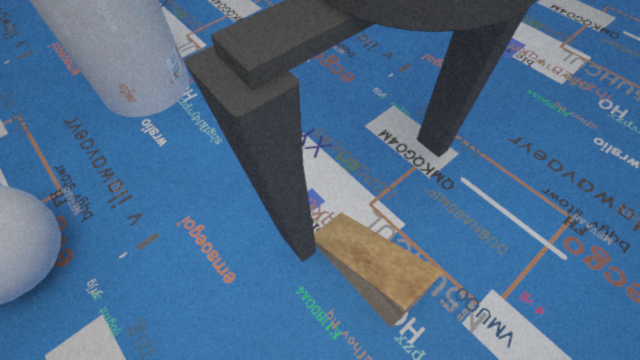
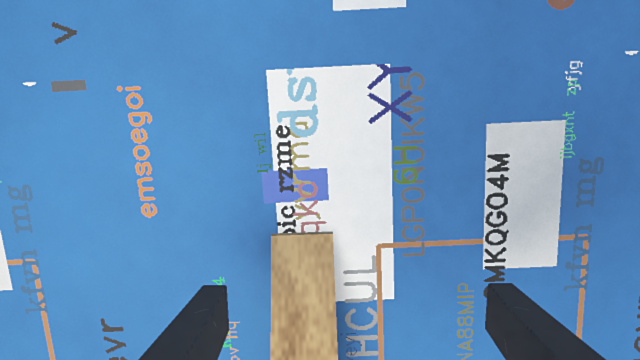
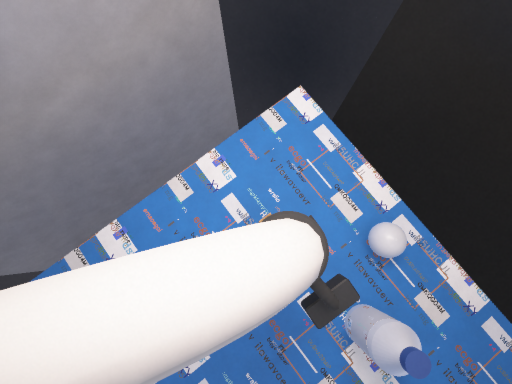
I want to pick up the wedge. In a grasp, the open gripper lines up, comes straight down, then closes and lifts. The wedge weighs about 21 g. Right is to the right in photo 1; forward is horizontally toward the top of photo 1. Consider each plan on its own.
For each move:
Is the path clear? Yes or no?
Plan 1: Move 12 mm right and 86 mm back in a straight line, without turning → Yes
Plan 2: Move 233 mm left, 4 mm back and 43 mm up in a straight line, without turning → Yes
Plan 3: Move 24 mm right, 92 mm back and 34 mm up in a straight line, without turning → Yes
